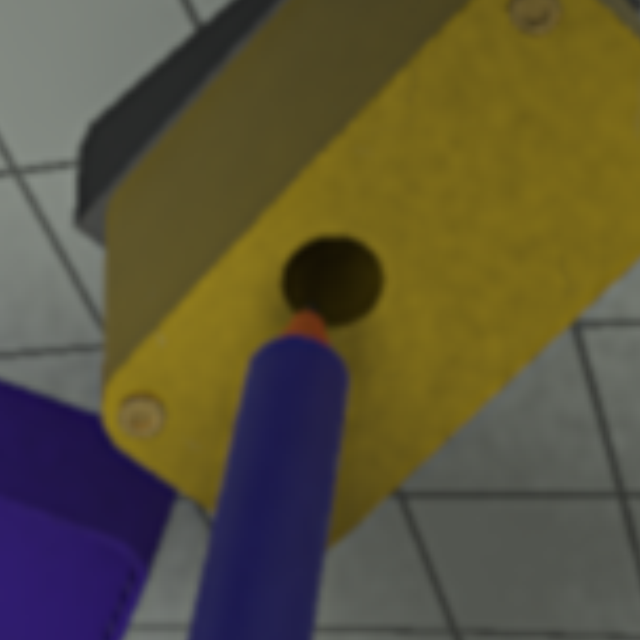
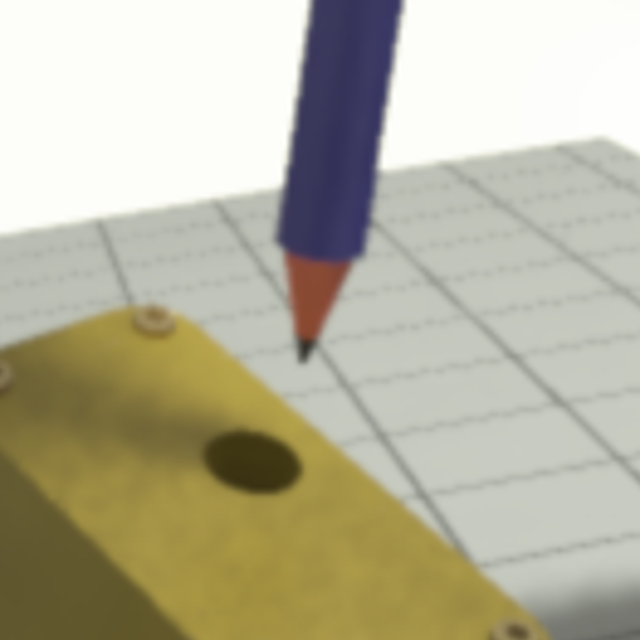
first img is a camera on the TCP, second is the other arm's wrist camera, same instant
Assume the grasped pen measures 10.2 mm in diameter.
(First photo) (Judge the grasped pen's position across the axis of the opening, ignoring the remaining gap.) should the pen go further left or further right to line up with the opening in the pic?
further right

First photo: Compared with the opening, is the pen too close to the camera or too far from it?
Too close

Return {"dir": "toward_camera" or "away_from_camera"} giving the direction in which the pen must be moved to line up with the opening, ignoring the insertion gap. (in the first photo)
{"dir": "away_from_camera"}

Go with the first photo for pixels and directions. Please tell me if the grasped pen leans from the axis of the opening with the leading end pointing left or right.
Right

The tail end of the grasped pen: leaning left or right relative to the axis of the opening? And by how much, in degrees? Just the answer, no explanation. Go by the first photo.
10° left

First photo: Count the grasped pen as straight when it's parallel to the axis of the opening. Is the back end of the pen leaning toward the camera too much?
No

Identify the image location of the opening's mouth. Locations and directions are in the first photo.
[332, 281]

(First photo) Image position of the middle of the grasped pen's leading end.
[310, 307]

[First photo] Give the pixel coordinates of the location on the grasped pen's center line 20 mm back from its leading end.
[292, 407]

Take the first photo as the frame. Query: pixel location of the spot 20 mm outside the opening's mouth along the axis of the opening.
[350, 362]

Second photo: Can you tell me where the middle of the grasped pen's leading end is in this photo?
[302, 361]

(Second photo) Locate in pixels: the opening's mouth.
[252, 461]

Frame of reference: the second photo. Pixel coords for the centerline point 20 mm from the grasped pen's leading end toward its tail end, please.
[327, 200]

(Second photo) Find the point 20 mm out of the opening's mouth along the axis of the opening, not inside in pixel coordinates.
[282, 324]

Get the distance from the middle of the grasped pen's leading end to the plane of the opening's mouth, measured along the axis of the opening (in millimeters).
13.0

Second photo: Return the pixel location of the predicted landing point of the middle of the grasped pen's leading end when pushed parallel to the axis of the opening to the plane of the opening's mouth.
[282, 449]

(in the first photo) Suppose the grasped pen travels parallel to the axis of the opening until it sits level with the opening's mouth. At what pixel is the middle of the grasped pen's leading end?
[300, 257]
